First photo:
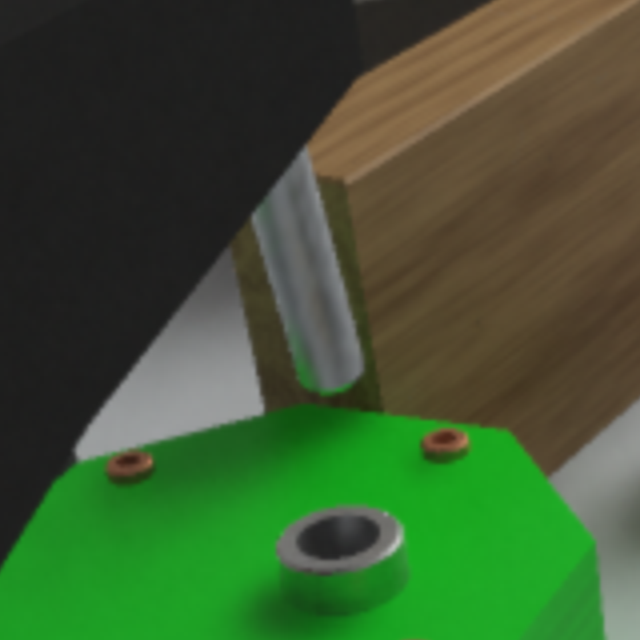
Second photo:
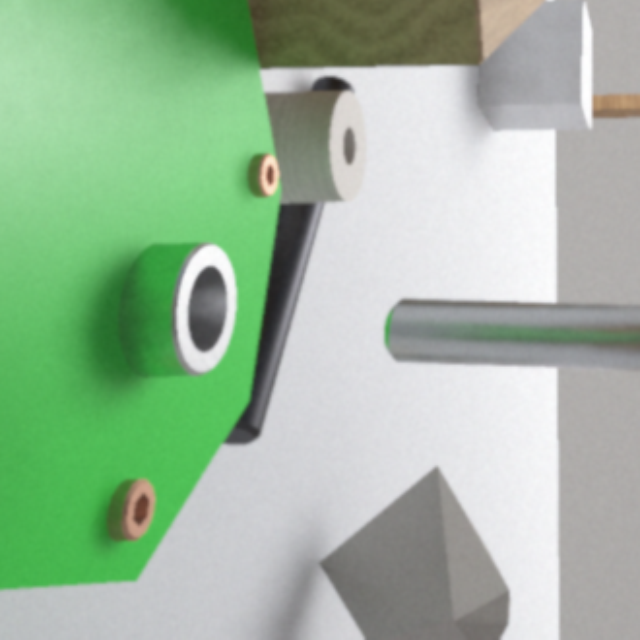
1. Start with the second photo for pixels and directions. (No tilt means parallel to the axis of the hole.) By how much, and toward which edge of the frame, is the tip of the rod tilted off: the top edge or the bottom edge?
3° toward the top edge
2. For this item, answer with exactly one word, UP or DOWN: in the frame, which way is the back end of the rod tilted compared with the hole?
DOWN
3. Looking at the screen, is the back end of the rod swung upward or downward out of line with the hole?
downward
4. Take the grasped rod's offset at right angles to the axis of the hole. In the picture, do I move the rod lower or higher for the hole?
Move it higher in the picture.
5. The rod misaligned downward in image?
Yes
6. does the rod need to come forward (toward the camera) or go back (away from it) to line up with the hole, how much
forward, 2 mm
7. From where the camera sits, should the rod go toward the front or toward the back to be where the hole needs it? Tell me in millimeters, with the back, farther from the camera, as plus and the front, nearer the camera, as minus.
-2 mm
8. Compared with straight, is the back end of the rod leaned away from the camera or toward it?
Toward the camera
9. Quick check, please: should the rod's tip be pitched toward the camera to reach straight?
Yes
